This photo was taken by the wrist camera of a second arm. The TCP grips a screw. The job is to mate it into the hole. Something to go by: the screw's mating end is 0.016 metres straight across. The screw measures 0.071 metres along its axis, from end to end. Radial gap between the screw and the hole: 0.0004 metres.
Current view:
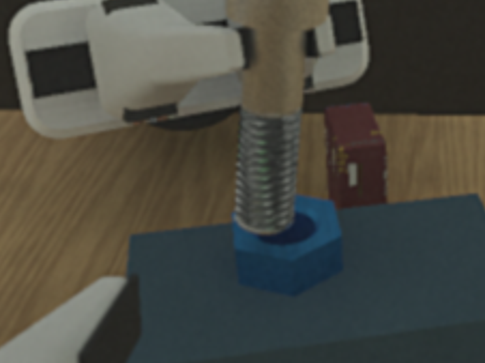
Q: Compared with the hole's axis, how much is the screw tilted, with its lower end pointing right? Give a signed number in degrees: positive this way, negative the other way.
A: -7.1
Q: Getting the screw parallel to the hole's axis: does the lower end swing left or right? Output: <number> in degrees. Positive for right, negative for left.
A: +7.1
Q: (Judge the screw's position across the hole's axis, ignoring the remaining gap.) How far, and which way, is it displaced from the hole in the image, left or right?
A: 6 mm left
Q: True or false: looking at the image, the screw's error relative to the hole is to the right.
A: False
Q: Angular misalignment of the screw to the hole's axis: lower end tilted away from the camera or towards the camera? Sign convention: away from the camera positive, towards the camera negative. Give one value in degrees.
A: -1.5
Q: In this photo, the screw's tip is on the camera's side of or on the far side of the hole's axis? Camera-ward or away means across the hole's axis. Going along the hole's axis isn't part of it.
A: camera's side
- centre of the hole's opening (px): (285, 224)
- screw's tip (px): (264, 218)
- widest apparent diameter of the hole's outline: 60 px
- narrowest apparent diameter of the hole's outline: 35 px
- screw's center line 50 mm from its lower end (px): (274, 46)
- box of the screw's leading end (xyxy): [237, 204, 291, 234]
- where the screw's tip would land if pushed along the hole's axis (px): (266, 239)
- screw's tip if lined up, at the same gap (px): (284, 203)
